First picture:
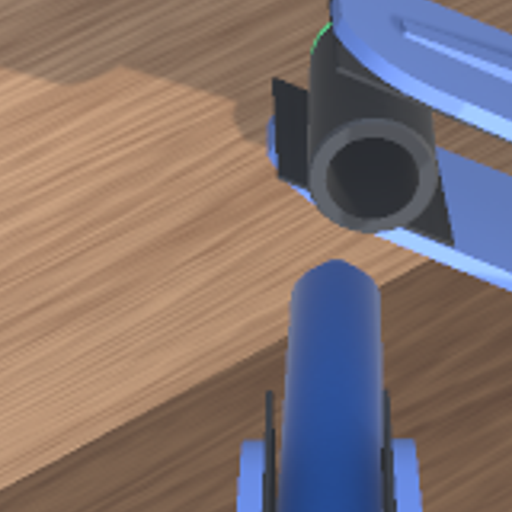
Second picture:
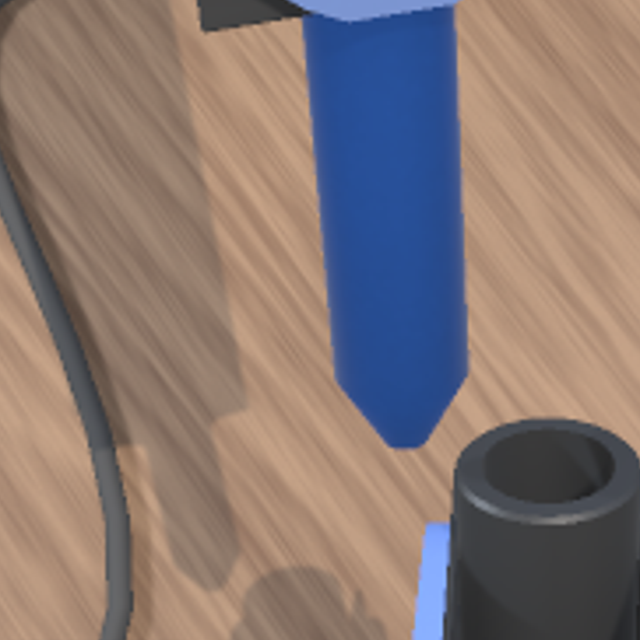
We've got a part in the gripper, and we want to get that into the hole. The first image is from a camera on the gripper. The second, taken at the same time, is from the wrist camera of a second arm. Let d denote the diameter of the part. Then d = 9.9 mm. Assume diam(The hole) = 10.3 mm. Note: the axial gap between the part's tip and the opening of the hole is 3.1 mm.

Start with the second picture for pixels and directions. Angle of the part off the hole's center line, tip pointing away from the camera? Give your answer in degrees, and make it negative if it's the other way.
-1
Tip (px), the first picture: (336, 271)
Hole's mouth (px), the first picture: (372, 179)
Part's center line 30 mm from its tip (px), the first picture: (332, 441)
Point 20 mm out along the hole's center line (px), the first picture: (376, 280)
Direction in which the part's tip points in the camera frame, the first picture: [0.04, -0.63, 0.78]
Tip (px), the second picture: (406, 438)
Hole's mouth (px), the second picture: (548, 465)
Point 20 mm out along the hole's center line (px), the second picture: (548, 229)
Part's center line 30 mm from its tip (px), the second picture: (381, 51)
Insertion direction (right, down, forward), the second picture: [0.00, 0.81, 0.59]
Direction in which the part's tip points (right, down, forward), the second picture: [0.01, 0.81, 0.58]
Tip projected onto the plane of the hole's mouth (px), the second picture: (408, 472)
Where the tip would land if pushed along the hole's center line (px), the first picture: (336, 256)
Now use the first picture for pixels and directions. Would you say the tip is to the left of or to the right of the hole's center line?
Left
